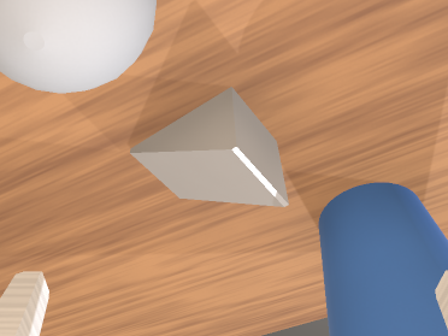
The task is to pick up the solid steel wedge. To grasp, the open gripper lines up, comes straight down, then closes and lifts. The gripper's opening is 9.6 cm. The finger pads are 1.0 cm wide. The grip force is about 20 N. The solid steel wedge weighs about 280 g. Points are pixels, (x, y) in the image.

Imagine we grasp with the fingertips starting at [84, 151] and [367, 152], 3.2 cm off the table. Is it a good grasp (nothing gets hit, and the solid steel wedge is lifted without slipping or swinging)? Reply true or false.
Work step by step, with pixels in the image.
Way in: clear.
The fingers overlap it by 0.4 cm from their tips.
They meet a corner or a slope.
That's too steep for friction to hold.
Answer: false
